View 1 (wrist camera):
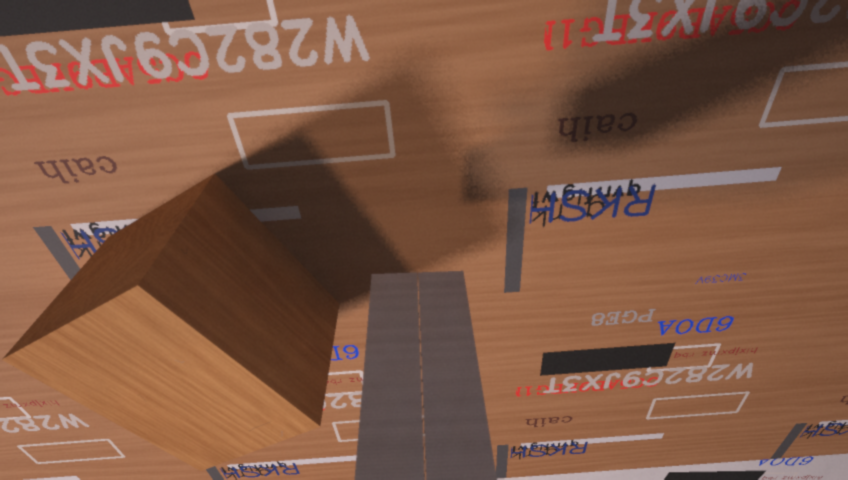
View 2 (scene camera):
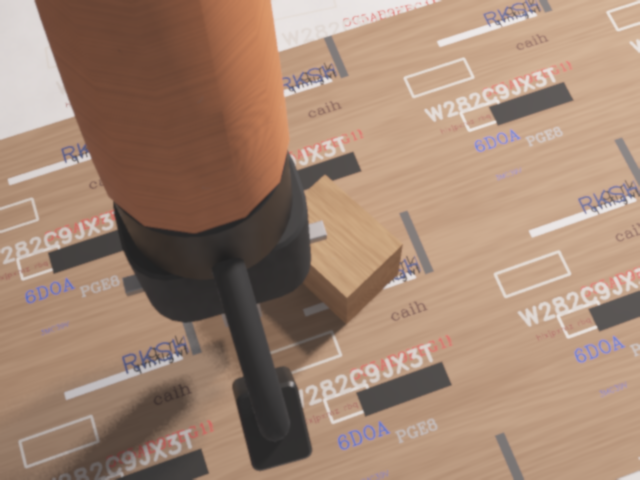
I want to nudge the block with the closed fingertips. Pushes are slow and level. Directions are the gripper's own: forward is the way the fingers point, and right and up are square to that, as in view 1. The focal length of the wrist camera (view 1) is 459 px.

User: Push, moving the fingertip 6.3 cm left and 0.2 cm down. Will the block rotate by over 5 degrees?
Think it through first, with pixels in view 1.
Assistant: The push goes from (418, 295) to (166, 311).
In view 1, it goes mostly left.
The center of mass is at (207, 325). Projected to the push's height, it's at (187, 368).
The push's line passes above the center of mass.
Pushing left, above the center of mass, turns it counterclockwise.
Answer: Yes.
